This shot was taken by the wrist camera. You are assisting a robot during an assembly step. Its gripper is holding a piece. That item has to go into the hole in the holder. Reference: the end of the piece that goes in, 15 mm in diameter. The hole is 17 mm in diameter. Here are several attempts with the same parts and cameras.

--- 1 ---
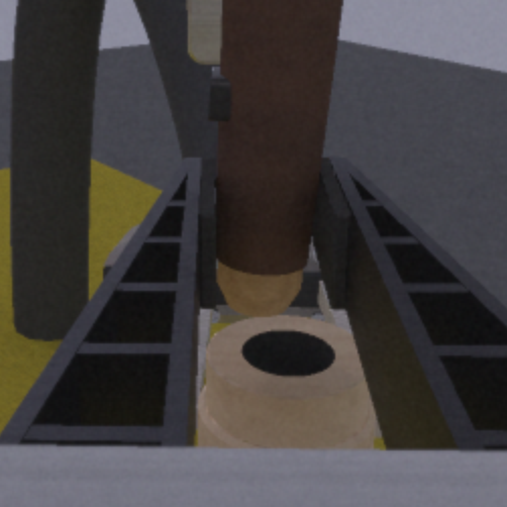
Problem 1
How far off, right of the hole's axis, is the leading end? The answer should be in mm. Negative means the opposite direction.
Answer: -5.9

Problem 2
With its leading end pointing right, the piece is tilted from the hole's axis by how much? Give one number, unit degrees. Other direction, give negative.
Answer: -3
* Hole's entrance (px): [288, 352]
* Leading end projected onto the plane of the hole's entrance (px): [255, 351]

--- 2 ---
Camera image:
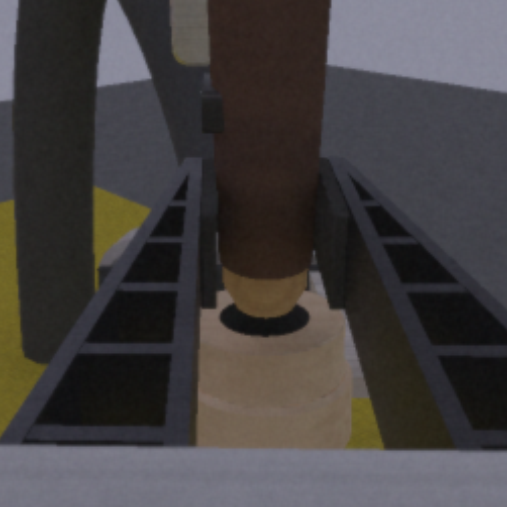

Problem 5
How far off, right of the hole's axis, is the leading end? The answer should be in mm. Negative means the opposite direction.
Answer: +0.1

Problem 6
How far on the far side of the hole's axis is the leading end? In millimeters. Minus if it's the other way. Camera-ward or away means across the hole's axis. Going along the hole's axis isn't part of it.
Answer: -4.6

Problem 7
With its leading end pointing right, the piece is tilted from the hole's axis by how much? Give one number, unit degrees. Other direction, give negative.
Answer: -1

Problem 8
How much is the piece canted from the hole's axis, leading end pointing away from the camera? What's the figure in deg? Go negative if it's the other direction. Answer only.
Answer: +7
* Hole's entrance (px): [264, 316]
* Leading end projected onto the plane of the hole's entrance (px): [265, 327]

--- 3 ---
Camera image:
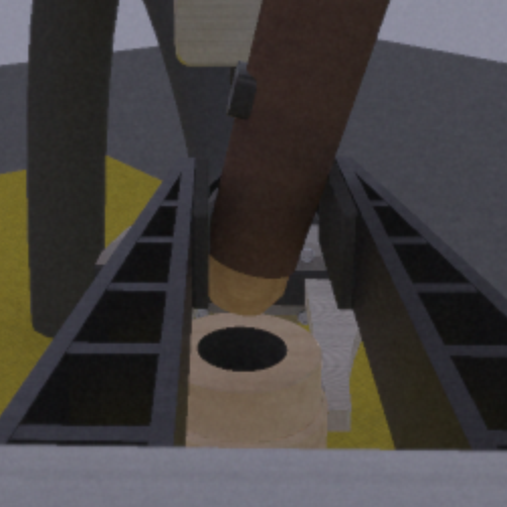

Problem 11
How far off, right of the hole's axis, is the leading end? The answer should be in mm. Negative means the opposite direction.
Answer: -0.9

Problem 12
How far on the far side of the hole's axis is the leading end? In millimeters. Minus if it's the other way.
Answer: -3.3

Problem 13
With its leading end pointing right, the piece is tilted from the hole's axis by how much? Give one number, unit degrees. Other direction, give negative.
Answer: -14

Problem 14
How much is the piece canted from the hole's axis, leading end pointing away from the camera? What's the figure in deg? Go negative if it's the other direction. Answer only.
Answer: +2
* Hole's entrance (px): [241, 348]
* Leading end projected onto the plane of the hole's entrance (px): [237, 356]

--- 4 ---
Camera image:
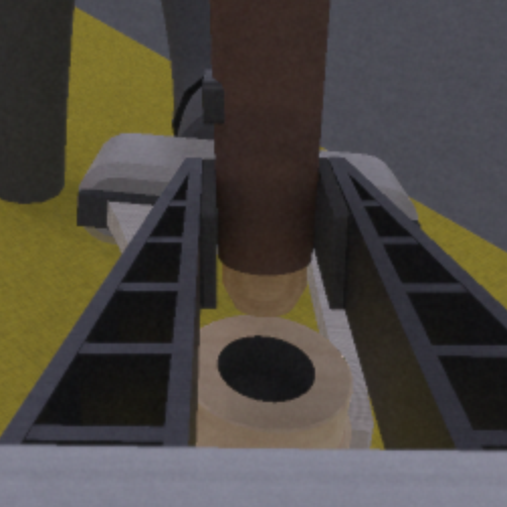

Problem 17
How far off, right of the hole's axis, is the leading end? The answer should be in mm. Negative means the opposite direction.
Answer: -2.0

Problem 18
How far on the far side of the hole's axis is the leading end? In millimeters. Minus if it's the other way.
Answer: +10.3

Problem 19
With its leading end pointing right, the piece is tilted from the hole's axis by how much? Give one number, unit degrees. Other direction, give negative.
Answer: +6

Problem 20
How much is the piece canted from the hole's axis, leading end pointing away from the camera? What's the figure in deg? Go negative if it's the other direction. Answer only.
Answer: -10
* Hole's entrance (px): [266, 367]
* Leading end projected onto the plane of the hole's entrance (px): [260, 328]

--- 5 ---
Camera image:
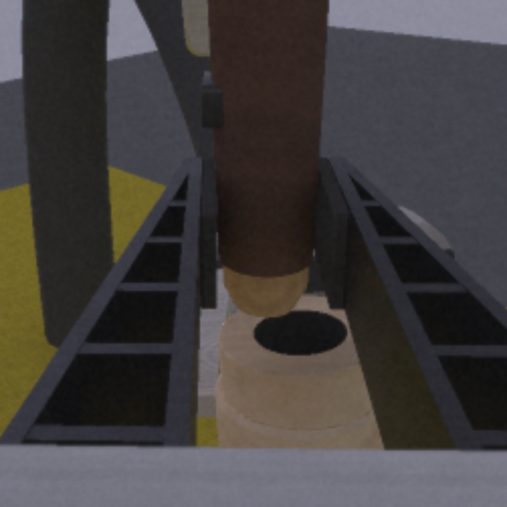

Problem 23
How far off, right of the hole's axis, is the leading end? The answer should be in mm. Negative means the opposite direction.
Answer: -6.0

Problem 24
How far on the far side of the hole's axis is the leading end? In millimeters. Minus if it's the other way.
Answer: +0.4

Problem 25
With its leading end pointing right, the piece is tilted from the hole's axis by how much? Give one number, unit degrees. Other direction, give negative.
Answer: -4

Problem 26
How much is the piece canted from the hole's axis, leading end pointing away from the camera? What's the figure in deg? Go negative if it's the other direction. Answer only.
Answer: +2
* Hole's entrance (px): [300, 331]
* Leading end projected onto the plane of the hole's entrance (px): [266, 331]

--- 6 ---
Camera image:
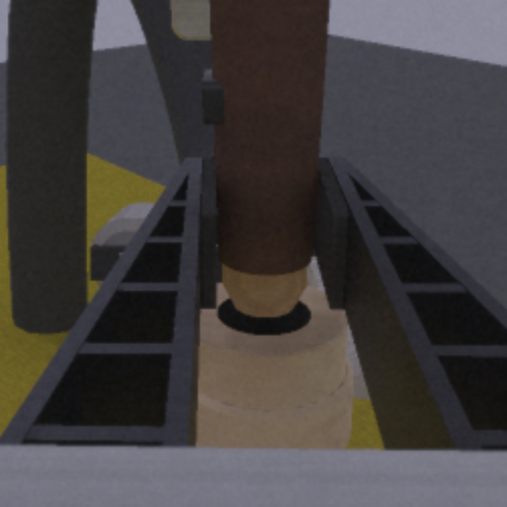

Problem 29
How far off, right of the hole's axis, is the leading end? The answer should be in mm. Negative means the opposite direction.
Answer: 0.0

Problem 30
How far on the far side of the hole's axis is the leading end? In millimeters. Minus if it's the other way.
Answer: 0.0

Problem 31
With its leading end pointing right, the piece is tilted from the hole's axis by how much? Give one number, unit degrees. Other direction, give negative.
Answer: 0

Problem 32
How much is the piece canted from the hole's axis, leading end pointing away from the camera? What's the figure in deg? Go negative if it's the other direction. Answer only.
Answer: 0
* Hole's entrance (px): [263, 312]
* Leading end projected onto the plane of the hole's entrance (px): [263, 312]

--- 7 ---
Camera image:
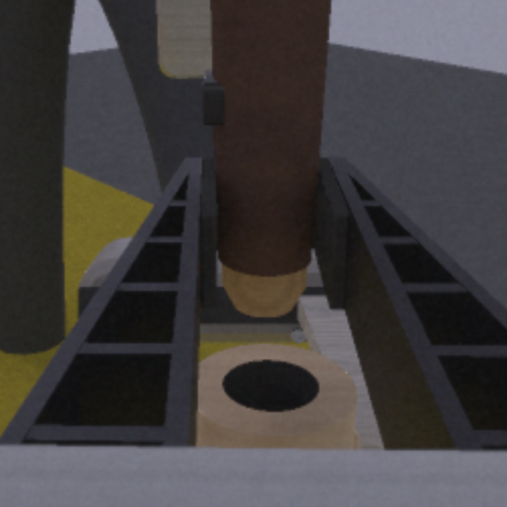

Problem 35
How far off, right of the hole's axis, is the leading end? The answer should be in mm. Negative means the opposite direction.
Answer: -1.5

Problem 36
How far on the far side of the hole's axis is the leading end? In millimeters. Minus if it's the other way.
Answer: +7.5

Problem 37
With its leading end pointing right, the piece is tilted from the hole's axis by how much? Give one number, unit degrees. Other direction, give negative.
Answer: 0

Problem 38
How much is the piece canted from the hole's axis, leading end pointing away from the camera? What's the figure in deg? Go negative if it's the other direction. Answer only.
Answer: +1
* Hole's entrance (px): [270, 384]
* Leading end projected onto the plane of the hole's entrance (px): [262, 362]

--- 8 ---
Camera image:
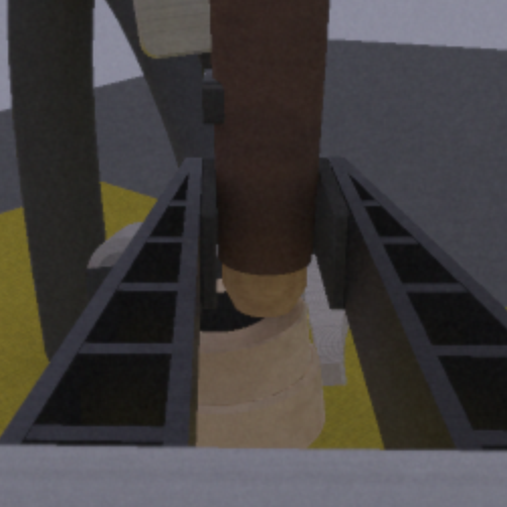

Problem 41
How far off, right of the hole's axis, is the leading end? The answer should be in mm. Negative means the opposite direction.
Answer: +7.3

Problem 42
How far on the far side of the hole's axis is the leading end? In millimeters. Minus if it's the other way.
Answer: -2.8

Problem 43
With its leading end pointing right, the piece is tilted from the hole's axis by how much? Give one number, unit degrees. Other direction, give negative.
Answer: -7

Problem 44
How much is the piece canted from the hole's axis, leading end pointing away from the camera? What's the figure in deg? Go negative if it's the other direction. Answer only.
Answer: +1
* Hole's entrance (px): [224, 310]
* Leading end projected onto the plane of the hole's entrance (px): [265, 313]
